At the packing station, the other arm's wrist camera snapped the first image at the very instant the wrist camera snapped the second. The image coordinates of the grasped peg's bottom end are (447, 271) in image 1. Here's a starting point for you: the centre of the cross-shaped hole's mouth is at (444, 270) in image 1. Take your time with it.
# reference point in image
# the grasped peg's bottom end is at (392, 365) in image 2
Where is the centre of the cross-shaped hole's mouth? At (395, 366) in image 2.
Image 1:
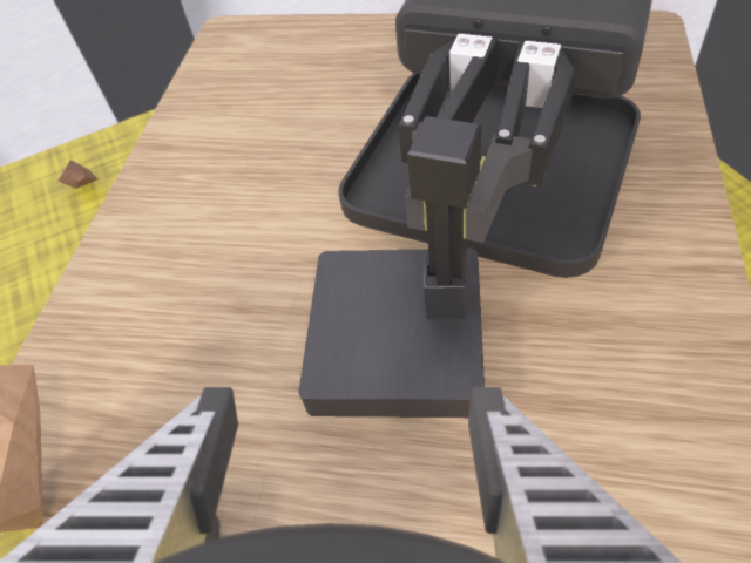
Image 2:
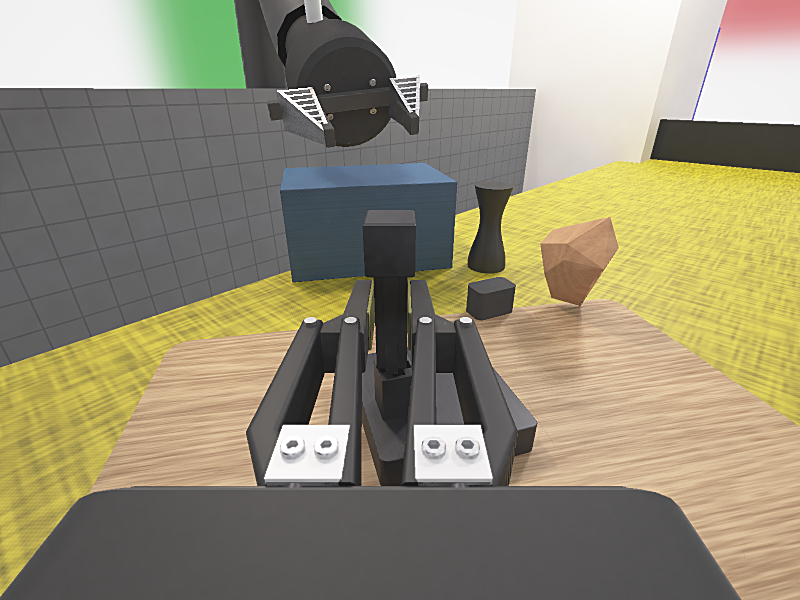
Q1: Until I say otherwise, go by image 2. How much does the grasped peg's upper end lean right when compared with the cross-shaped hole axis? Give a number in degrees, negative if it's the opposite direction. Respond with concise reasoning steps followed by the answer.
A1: Tip at (392, 365)
50 mm back along its center line: (390, 277)
If it were straight, that would be at (390, 277)
The difference has a component of 0.0 px left
At about 2.17 px/mm, that's 0.0 / 2.17 = 0.0 mm
Its upper end leans asin(0.0 / 50) = 0° that way
Final answer: 0
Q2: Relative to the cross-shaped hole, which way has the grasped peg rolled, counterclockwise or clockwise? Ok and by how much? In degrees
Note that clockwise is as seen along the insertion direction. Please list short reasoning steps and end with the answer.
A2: Across its tip, its midline runs from (378, 365) to (405, 365)
Matched to the cross-shaped hole, that would run from (378, 368) to (405, 363)
So it's rolled about 17° clockwise
Final answer: 17° clockwise
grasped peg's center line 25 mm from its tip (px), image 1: (447, 235)
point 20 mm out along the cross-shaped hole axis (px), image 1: (443, 242)
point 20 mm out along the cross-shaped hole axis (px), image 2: (394, 333)
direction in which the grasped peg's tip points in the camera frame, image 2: [0.00, 0.89, 0.46]
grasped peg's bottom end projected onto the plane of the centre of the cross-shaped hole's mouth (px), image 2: (392, 366)
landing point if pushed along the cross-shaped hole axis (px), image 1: (447, 271)
